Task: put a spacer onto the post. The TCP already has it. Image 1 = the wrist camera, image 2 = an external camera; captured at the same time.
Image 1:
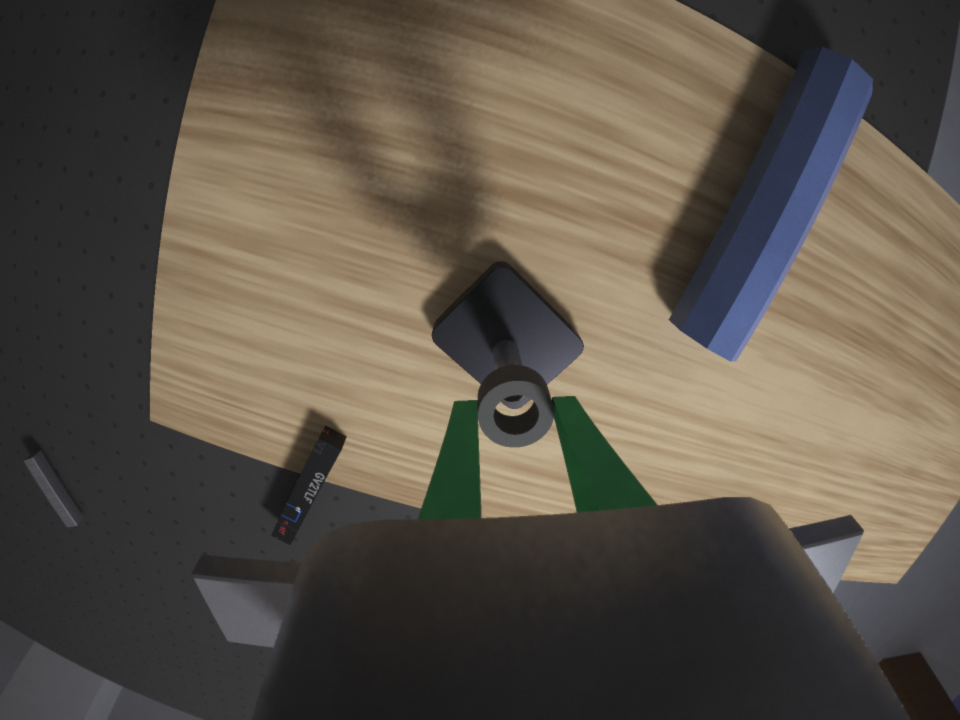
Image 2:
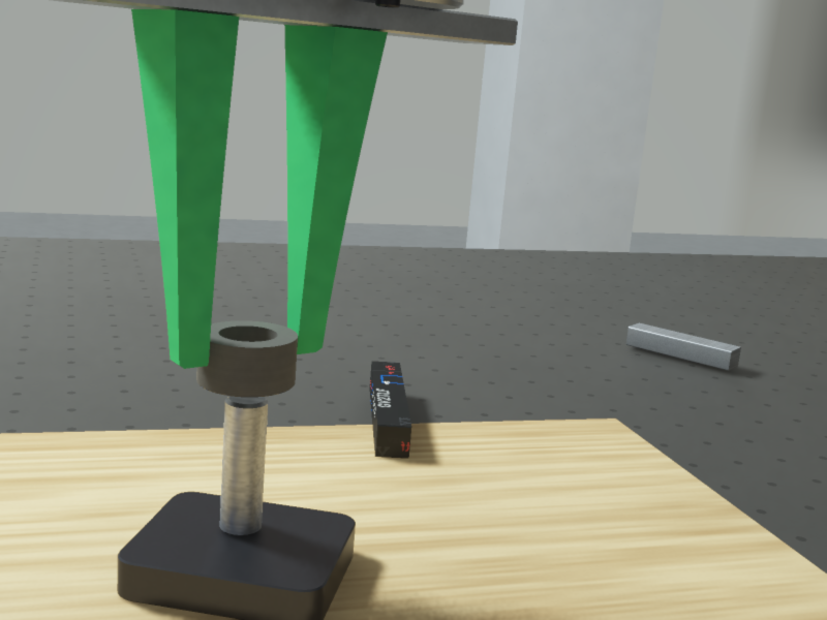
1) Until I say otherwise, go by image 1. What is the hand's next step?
It's lined up and straight, so guide it straight on.
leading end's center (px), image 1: (513, 397)
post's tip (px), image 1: (512, 390)
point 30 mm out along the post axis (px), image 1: (520, 443)
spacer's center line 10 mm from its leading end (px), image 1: (516, 413)
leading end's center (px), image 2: (246, 381)
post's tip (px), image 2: (246, 398)
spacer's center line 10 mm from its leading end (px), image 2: (248, 338)
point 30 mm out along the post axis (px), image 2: (253, 265)
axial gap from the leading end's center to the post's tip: 3.7 mm
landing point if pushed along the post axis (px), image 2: (245, 397)
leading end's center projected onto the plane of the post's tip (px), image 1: (512, 391)
